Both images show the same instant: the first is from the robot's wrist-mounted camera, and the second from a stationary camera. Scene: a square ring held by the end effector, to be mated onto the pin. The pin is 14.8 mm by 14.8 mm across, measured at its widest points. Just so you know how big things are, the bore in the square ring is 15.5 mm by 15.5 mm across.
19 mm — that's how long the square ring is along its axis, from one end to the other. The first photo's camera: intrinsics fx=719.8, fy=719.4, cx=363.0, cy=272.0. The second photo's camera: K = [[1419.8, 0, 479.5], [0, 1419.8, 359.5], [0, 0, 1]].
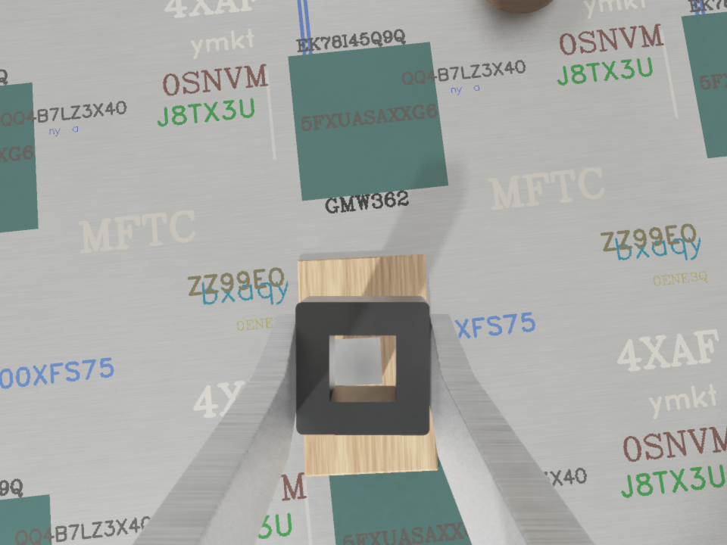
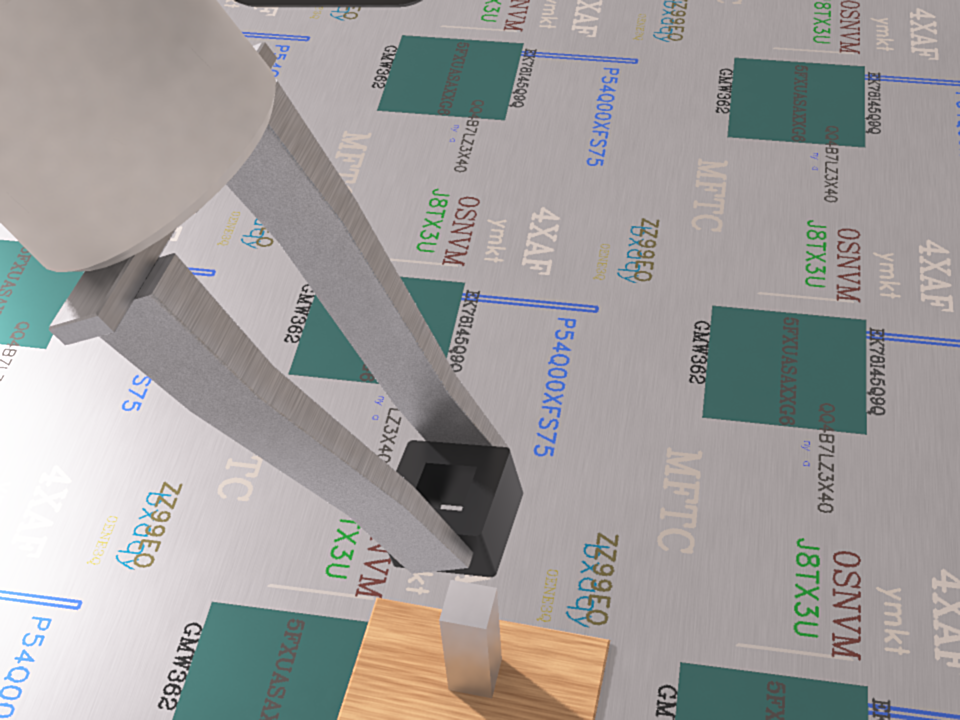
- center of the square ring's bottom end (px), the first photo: [365, 355]
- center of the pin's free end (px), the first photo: [358, 361]
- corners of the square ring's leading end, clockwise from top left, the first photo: [304, 295], [425, 295], [425, 415], [305, 415]
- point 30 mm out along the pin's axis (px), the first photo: [357, 358]
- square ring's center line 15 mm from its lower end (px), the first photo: [363, 365]
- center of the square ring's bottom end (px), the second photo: [458, 528]
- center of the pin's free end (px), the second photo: [468, 604]
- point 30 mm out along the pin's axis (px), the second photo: [462, 550]
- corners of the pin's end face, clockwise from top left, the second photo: [450, 579], [496, 587], [486, 629], [439, 620]
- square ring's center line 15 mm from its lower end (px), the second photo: [446, 495]
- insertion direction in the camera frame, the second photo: [0.05, 0.65, 0.76]
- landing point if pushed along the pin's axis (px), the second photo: [467, 610]
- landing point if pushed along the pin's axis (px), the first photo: [364, 360]

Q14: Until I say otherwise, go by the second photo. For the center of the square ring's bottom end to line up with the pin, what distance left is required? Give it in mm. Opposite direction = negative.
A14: -0.5

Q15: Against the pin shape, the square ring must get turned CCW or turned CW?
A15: CCW

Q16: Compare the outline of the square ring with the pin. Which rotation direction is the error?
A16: Clockwise

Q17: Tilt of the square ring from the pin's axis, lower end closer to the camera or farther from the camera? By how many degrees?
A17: closer, 6 degrees

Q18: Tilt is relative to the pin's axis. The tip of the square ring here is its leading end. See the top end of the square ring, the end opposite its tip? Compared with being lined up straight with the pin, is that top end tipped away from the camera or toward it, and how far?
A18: Away from the camera, 6 degrees.

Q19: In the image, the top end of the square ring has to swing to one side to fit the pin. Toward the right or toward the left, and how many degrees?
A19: Toward the right, 10°

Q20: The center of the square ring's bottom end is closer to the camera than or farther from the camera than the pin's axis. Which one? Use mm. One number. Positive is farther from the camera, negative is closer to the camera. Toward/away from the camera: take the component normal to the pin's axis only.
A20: -2.1
